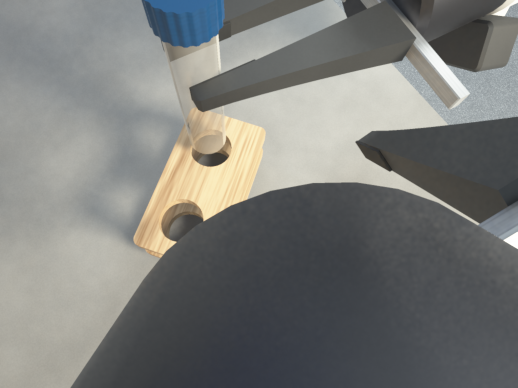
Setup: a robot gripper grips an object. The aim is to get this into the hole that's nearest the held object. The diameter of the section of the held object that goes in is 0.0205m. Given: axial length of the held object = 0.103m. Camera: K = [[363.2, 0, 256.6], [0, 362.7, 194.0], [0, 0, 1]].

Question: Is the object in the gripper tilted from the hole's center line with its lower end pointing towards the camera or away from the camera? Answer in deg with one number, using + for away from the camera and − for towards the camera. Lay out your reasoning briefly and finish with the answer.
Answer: If it were straight, the object would be seen about 28° from end-on
It's seen about 28° from end-on
Its upper end leans 28 - 28 = 0°
Answer: 0
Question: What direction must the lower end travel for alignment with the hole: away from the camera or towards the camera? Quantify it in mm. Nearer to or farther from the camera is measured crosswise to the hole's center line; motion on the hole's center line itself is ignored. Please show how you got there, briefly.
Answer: Lower end at (208, 138), hole at (210, 147)
Gap along the axis ≈ 8.7 mm
Pushed straight in, it lands at (209, 145)
Its miss has a component of 2.7 px away from the camera
Scale that way ≈ 1.53 px/mm
Offset = 2.7 / 1.53 = 1.8 mm
Answer: 1.8 mm towards
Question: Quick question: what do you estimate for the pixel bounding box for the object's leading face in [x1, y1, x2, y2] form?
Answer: [191, 124, 224, 153]
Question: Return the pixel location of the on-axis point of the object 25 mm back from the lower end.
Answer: (203, 115)
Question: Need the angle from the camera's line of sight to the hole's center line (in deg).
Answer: 26
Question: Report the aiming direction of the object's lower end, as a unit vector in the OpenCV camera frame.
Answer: [-0.05, 0.32, 0.95]
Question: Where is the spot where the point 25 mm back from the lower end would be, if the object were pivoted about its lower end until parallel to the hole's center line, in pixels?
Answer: (204, 115)
